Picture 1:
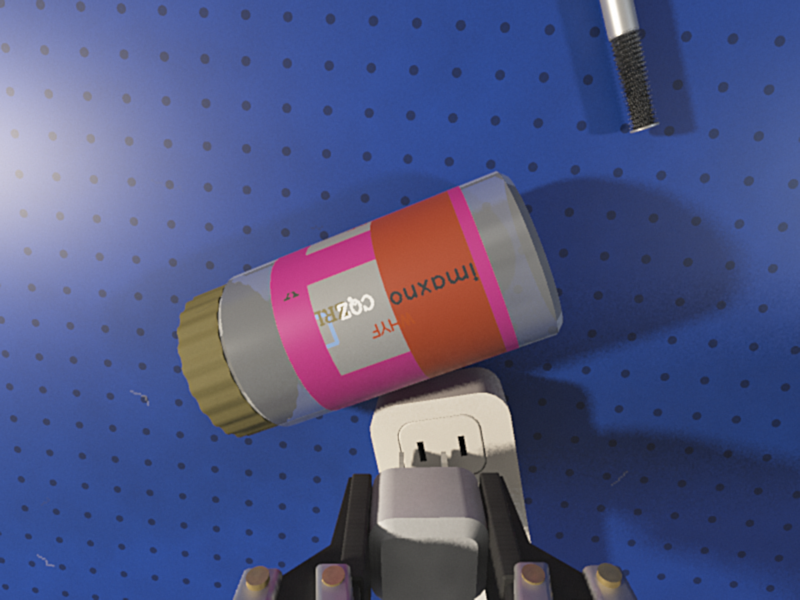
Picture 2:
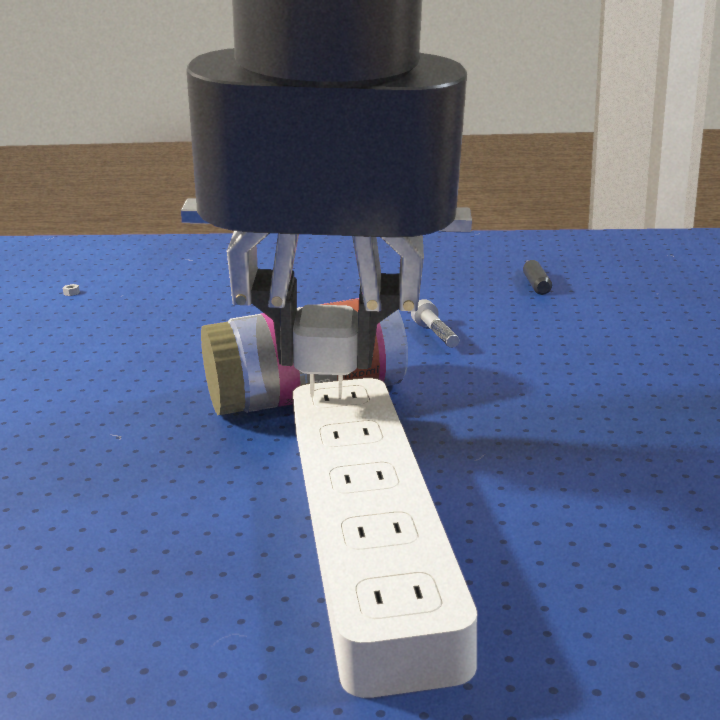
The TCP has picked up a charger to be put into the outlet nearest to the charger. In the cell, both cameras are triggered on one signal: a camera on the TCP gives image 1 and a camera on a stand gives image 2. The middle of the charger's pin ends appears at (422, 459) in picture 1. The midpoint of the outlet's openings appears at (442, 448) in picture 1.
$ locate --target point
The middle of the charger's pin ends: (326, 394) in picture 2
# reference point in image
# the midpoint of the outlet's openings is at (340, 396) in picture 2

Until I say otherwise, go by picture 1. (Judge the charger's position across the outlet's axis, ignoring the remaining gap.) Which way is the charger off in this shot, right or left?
It's off to the left.
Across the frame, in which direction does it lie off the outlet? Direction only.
left
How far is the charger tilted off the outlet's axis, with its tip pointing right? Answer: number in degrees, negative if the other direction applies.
-4
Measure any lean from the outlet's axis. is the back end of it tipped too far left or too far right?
right
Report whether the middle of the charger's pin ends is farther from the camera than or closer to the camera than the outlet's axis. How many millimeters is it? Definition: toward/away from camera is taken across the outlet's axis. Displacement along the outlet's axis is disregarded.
2.6 mm farther
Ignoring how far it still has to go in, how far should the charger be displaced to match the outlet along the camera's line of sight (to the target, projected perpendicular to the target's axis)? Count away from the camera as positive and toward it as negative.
-2.6 mm
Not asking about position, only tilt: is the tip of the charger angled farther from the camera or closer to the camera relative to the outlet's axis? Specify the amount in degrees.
7° closer
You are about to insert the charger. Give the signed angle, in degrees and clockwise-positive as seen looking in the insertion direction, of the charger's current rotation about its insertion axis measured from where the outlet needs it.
+11°
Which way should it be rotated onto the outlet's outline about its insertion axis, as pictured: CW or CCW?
CCW
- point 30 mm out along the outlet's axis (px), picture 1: (443, 510)
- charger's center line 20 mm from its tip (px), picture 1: (425, 507)
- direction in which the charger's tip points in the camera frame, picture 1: [0.00, -0.35, 0.94]
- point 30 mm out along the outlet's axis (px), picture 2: (336, 335)
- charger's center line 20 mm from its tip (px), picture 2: (326, 356)
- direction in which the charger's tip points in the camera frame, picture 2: [-0.02, 0.86, 0.52]
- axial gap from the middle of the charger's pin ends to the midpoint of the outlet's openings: 2.2 mm
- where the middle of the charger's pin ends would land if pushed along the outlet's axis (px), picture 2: (326, 398)
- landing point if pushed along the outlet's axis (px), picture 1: (422, 455)
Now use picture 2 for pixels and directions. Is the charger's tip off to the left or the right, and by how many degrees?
The left, 3°
